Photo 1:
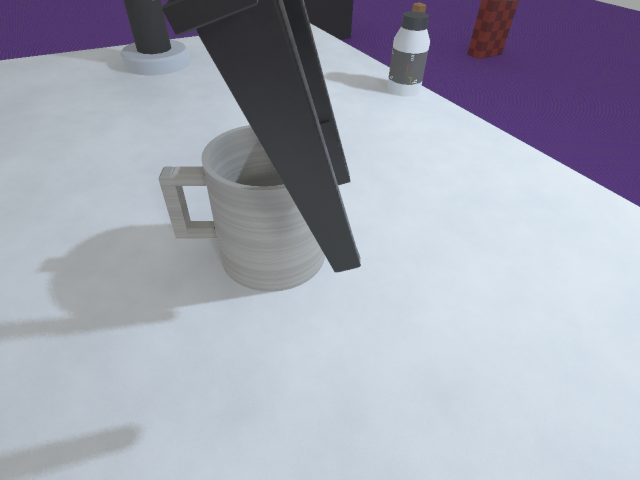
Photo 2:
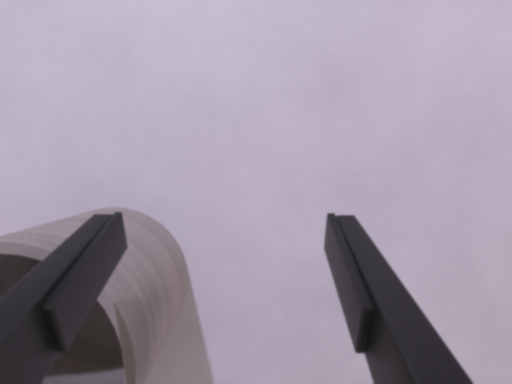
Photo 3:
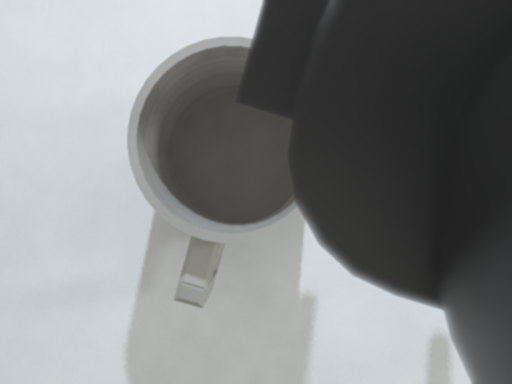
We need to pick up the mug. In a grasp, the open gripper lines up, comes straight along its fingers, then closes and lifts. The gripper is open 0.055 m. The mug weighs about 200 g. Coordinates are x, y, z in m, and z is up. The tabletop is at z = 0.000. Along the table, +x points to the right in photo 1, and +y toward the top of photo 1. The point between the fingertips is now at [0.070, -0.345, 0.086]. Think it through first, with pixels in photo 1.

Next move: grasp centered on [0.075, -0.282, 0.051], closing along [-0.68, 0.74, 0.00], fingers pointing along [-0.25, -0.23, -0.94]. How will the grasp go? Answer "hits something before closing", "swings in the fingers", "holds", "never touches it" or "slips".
Open fingertips: [316, 180] and [376, 218]
Their height above the table: 0.051 m
Way in: a finger hits the mug at [313, 143].
Answer: hits something before closing
